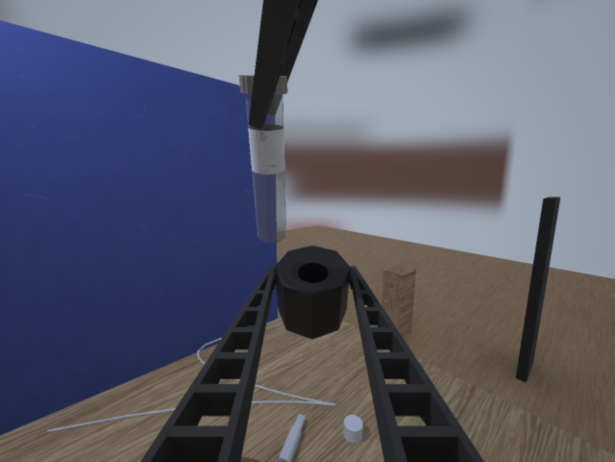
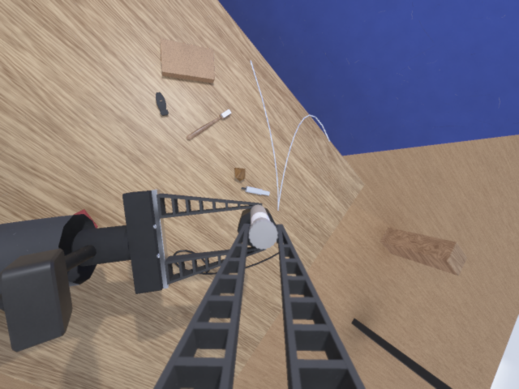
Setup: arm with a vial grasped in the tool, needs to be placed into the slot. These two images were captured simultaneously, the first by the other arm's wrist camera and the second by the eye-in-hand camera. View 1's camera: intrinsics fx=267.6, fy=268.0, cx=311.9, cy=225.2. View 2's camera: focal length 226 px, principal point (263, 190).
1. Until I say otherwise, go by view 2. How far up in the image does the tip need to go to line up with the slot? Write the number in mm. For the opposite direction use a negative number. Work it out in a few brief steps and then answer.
Tip at (258, 212), slot at (252, 229)
Gap along the axis ≈ 21.5 mm
Pushed straight in, it lands at (257, 209)
Its miss has a component of 20.7 px up in the image
Scale that way ≈ 0.82 px/mm
Offset = 20.7 / 0.82 = 25.2 mm
=> -25.2

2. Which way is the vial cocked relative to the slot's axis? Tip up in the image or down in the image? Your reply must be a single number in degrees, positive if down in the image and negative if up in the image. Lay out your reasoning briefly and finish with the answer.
Tip at (258, 212)
50 mm back along its center line: (260, 223)
If it were straight, that would be at (260, 221)
The difference has a component of 1.6 px down in the image
At about 1.11 px/mm, that's 1.6 / 1.11 = 1.4 mm
Its rear end leans asin(1.4 / 50) = 2° that way, so its tip points up in the image
=> -2
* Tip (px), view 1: (272, 236)
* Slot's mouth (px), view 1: (312, 272)
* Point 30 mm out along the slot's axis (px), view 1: (313, 231)
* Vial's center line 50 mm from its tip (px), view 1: (267, 153)
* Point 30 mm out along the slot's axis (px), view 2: (252, 236)
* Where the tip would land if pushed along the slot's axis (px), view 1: (274, 264)

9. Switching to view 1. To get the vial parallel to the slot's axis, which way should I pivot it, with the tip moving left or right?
Right
